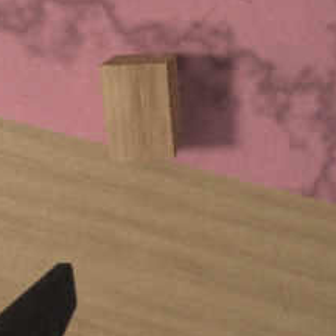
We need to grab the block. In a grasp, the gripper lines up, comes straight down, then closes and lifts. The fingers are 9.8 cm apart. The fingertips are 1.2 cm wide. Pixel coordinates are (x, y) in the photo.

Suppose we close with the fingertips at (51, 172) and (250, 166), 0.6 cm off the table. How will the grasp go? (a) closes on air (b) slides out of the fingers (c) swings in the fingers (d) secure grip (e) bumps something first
a
